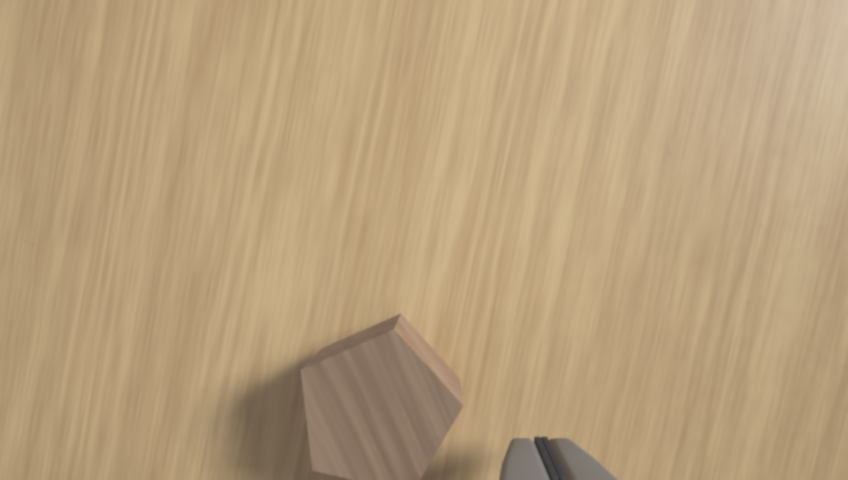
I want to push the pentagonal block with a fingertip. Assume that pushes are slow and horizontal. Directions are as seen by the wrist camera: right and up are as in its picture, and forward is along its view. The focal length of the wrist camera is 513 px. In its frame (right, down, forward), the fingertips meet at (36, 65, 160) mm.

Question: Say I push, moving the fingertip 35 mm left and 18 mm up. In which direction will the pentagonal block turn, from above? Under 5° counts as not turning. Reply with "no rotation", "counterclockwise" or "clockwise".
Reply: counterclockwise

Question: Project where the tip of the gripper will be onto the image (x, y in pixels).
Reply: (428, 389)

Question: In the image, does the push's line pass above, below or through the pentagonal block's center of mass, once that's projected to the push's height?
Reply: Above it

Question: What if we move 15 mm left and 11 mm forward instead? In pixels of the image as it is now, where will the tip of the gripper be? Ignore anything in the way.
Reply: (487, 434)

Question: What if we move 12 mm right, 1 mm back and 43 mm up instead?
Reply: (580, 311)

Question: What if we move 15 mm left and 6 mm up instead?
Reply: (493, 430)
